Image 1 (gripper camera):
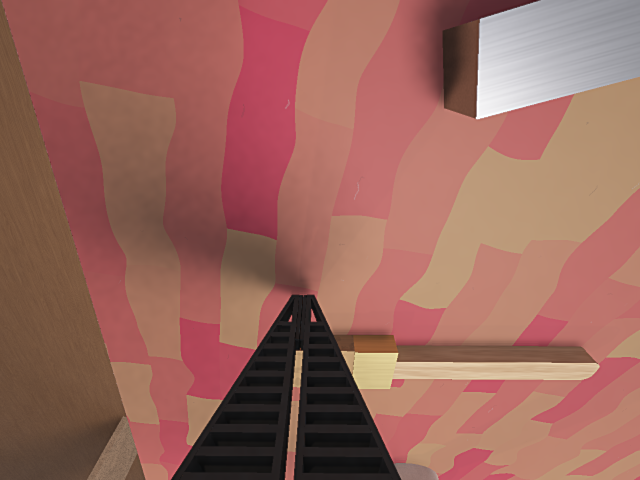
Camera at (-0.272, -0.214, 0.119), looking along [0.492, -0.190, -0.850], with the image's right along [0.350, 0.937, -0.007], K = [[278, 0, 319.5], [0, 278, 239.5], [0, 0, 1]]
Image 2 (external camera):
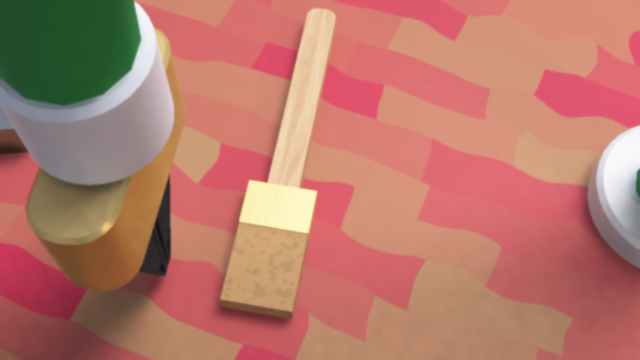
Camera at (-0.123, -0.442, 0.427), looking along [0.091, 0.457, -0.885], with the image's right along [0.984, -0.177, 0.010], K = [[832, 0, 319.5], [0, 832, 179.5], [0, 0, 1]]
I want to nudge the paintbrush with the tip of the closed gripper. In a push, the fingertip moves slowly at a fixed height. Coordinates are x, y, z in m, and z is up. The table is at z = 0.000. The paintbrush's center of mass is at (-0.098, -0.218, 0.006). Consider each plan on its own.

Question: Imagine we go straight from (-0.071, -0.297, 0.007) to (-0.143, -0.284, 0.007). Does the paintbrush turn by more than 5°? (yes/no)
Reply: yes

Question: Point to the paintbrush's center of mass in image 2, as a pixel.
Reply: (287, 174)

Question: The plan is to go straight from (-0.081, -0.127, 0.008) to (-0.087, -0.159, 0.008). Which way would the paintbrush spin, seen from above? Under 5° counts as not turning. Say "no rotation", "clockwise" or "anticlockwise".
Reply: no rotation

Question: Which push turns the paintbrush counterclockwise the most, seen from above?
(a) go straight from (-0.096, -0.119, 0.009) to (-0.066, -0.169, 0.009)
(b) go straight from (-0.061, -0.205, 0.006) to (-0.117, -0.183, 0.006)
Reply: (b)

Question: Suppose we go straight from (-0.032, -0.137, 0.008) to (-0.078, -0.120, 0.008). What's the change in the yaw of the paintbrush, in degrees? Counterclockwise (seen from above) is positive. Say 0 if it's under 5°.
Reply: 12
